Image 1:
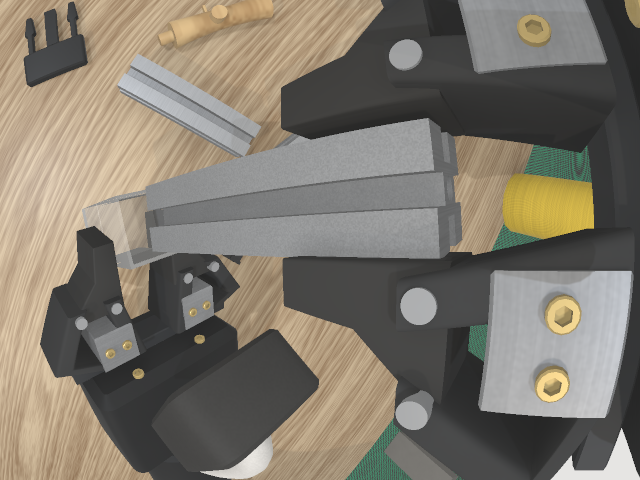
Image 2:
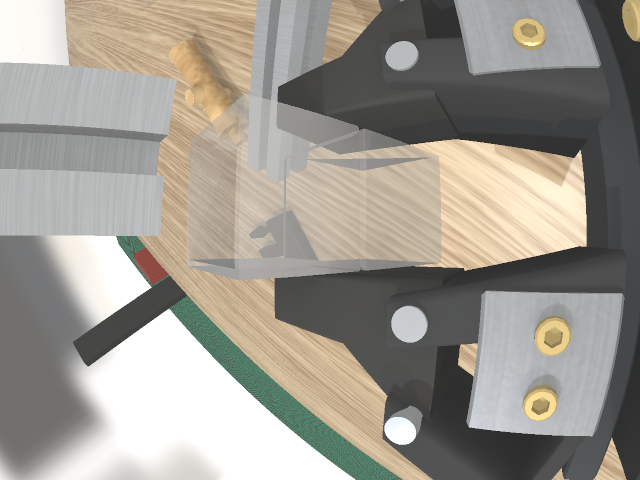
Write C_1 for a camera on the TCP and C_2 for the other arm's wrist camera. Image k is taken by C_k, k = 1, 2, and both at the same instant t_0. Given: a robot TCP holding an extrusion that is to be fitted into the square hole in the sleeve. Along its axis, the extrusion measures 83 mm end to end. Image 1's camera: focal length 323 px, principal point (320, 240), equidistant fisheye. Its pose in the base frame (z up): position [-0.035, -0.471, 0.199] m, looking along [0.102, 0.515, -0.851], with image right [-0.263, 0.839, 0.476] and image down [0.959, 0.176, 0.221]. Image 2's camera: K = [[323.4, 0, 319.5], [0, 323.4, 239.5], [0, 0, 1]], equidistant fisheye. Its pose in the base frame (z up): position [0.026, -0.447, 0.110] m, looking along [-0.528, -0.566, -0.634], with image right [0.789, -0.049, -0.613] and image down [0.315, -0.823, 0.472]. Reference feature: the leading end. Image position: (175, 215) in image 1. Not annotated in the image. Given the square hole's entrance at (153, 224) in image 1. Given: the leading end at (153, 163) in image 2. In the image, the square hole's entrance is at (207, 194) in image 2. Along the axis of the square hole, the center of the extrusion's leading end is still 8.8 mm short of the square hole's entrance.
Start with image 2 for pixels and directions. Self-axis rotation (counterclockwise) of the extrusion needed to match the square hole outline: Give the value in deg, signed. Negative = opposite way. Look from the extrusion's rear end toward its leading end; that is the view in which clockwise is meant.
7

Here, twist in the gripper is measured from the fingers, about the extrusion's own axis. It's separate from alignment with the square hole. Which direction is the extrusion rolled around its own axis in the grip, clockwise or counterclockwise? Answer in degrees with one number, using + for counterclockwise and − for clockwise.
7

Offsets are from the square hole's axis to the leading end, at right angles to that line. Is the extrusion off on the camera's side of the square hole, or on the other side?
the other side

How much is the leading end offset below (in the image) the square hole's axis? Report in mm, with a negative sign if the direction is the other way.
-4

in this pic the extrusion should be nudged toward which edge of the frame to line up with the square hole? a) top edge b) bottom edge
b

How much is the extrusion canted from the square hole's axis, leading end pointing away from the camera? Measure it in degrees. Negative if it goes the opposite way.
0
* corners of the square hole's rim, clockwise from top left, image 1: (118, 199), (173, 187), (185, 246), (133, 264)
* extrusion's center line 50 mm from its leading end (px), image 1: (294, 201)
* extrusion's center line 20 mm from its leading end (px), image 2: (27, 156)
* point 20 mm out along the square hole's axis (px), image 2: (78, 187)
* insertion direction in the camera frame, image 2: [0.78, 0.00, 0.63]
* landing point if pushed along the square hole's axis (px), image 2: (206, 168)
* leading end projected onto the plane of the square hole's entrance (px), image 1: (163, 217)
